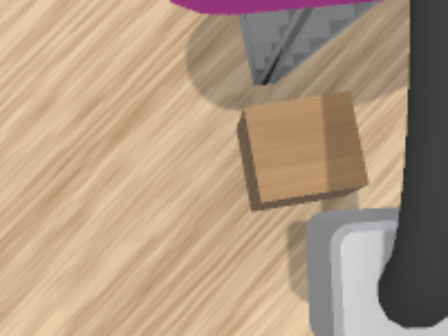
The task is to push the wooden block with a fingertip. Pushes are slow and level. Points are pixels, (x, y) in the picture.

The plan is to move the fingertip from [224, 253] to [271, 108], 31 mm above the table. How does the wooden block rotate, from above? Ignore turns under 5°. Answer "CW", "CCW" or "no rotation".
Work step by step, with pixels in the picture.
In the picture, it goes mostly up.
The center of mass is at [297, 154]. Projected to the push's height, it's at [303, 148].
The push's line passes left of the center of mass.
Pushing up, left of the center of mass, turns it clockwise.
Answer: CW
